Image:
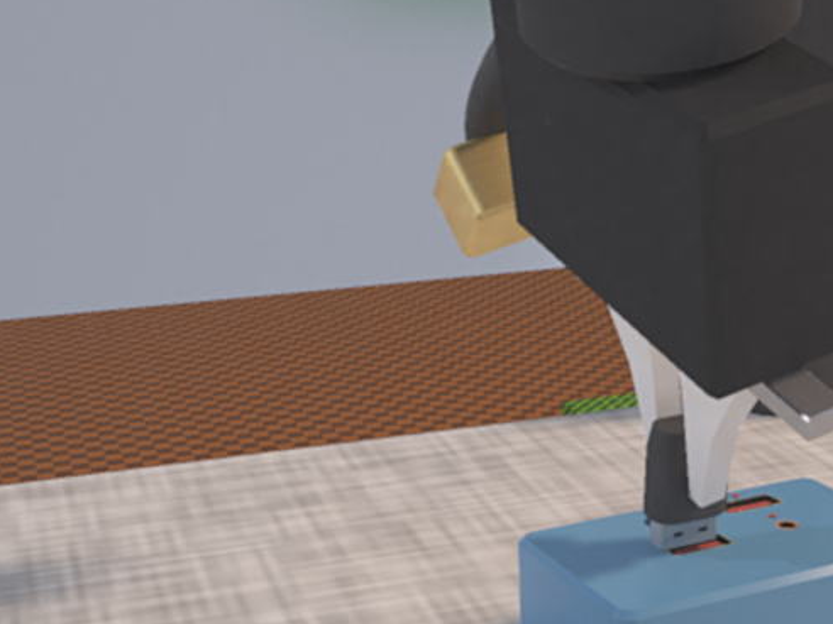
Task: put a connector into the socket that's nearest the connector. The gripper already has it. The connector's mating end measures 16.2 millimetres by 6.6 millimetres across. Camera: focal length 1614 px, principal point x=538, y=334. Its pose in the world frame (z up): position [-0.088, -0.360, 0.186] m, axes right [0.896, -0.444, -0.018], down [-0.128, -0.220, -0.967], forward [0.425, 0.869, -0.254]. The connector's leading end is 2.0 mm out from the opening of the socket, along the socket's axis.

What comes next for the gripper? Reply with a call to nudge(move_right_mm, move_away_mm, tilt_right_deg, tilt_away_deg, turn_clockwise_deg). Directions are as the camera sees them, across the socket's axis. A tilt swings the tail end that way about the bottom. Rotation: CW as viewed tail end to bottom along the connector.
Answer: nudge(3.5, 2.0, -3, 5, 0)

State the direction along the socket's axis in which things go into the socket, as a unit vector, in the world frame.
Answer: [0.00, 0.00, -1.00]

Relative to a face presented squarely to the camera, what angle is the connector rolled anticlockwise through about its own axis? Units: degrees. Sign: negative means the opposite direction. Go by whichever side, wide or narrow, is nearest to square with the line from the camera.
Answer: +33

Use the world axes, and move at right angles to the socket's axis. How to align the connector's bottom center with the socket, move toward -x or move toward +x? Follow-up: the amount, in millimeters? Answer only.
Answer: +x, 4.0 mm

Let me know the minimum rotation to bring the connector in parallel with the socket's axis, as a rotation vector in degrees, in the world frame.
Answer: [-6, 0, 0]

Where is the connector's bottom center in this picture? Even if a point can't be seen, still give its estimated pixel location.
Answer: x=682, y=539

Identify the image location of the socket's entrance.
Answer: x=696, y=544

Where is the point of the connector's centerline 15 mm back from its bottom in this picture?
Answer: x=686, y=485

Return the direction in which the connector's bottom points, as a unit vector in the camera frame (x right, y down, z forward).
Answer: [-0.02, 0.94, 0.34]

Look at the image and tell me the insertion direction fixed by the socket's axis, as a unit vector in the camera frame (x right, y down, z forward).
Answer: [0.02, 0.97, 0.25]

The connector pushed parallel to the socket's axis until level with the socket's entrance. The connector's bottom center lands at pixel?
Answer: x=682, y=547
